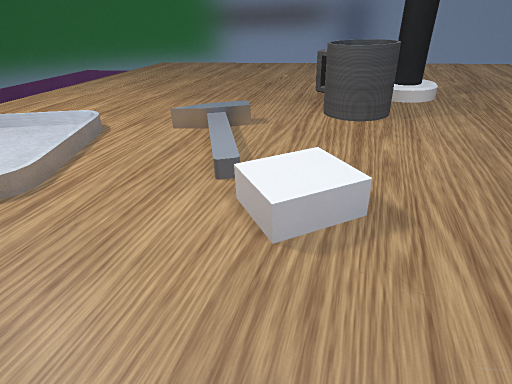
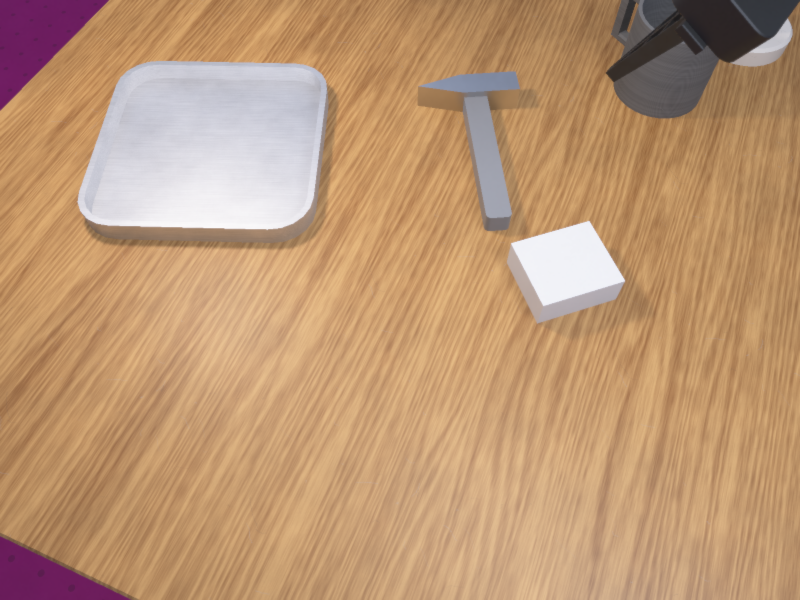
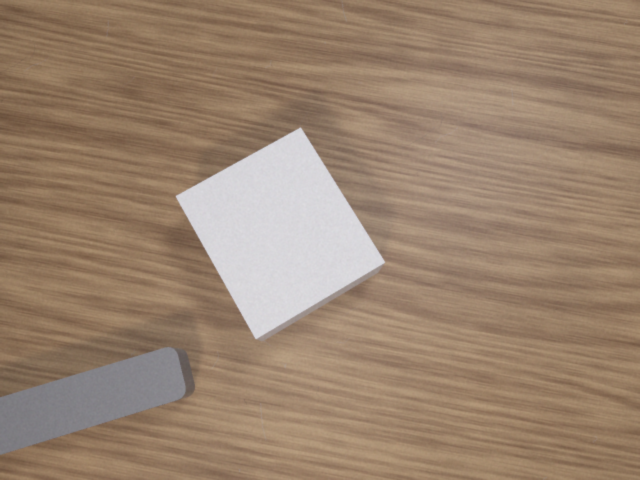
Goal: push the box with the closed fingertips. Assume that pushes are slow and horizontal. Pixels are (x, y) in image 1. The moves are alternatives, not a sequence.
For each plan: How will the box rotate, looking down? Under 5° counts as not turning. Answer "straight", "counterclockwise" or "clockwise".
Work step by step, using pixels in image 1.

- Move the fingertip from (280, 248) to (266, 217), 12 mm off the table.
Center of mass: (298, 189)
Looking along the push, its line passes 30 mm left of the center of mass.
Pushing on the left turns it clockwise.
Answer: clockwise

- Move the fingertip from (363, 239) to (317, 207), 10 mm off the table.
Center of mass: (298, 189)
The line of the push goes through the center of mass.
That leaves almost no lever to turn it.
Answer: straight

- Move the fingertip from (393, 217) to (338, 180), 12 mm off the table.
Center of mass: (298, 189)
Looking along the push, its line passes 35 mm right of the center of mass.
Pushing on the right turns it counterclockwise.
Answer: counterclockwise
